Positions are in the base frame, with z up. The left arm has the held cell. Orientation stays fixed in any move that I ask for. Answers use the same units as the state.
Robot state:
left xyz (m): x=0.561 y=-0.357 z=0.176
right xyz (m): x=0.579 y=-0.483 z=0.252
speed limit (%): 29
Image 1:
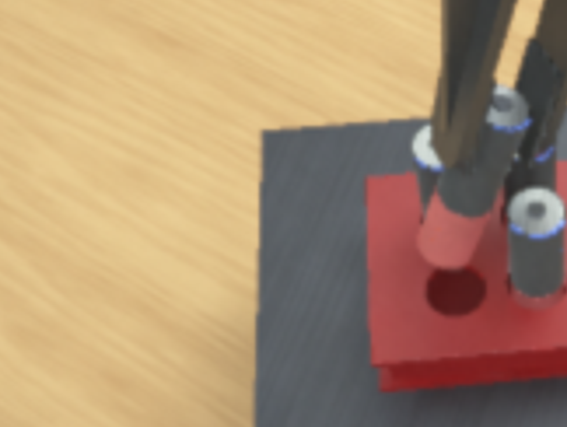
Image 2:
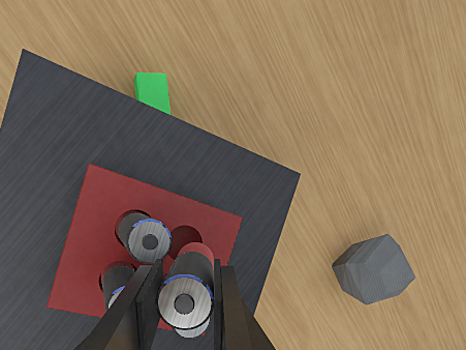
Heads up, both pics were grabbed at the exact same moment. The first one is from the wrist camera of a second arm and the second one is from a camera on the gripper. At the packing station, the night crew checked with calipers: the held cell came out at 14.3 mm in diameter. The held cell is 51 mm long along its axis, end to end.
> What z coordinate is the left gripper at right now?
0.176 m

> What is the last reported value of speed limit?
29%
